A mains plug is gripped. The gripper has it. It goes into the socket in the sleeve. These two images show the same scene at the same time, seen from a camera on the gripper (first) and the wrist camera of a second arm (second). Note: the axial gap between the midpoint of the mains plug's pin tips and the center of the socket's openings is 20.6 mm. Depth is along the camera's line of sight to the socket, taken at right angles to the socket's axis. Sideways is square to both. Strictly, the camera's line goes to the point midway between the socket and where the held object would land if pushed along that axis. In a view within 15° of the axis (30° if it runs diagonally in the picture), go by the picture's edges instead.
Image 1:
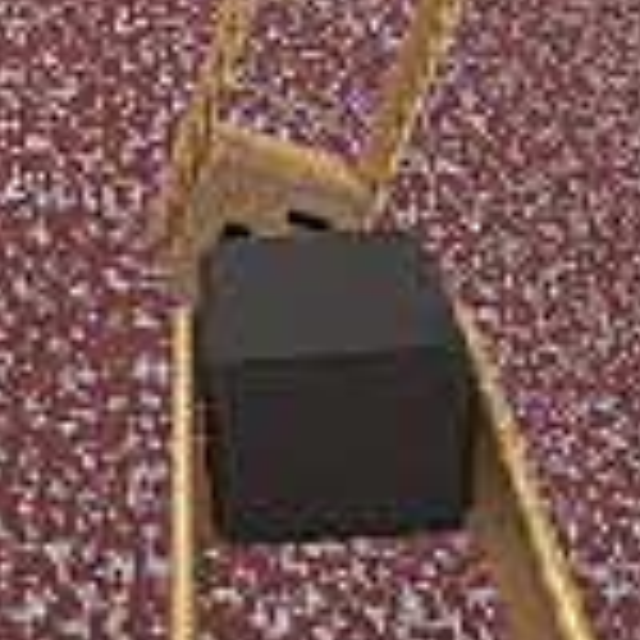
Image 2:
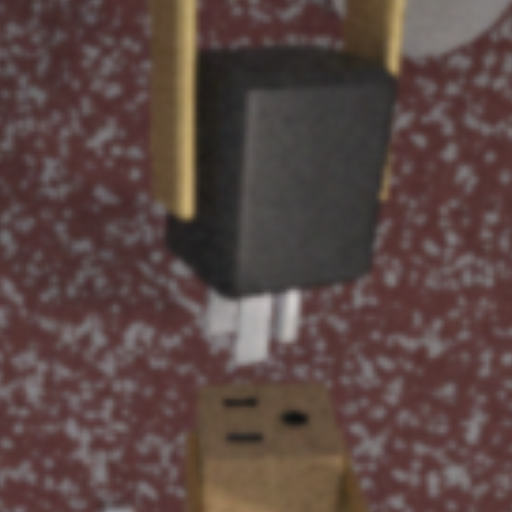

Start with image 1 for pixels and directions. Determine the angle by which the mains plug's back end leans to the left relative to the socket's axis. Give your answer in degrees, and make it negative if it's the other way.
5

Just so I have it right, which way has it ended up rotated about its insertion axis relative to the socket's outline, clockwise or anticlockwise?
Anticlockwise

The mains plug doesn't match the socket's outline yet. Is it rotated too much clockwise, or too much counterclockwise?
It's rotated too much counterclockwise.

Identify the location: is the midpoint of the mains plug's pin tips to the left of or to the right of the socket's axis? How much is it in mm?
4 mm right

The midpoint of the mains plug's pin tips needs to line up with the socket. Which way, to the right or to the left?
left
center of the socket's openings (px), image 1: [268, 249]
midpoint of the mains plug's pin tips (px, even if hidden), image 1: [305, 278]
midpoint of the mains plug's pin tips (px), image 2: [258, 342]
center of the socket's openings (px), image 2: [266, 418]
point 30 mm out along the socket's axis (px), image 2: [271, 293]
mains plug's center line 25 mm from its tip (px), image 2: [268, 222]
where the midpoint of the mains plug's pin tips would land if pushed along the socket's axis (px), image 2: [255, 427]
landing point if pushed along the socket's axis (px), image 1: [288, 238]

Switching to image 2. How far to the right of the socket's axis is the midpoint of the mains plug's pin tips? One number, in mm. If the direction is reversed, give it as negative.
-2
